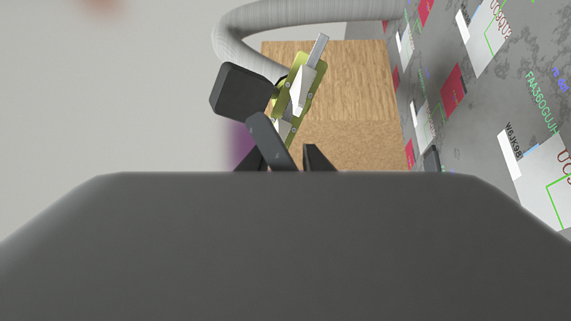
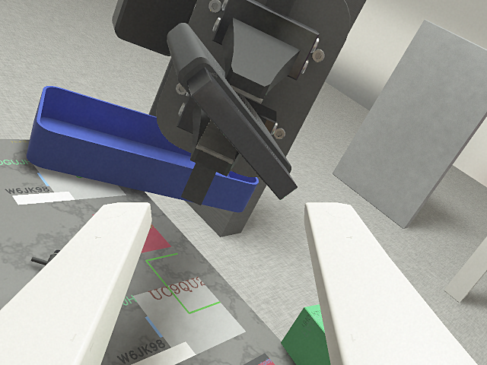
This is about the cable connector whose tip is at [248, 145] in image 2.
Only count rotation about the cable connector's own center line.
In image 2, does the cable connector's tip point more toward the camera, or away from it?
toward

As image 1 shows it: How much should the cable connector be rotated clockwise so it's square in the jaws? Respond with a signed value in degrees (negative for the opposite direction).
29

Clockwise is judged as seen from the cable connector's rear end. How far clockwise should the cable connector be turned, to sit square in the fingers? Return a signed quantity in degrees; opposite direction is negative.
29
